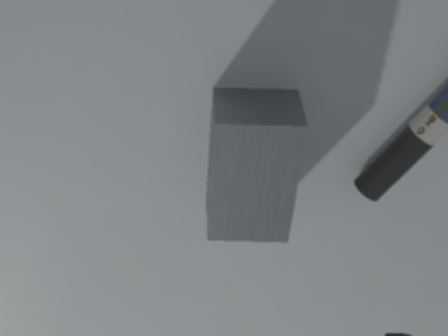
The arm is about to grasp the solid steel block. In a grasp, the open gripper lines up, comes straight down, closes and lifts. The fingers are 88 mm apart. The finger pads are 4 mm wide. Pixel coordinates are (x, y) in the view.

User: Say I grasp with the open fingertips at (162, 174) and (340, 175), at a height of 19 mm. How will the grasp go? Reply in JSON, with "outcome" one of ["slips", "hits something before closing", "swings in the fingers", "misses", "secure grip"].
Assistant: {"outcome": "secure grip"}
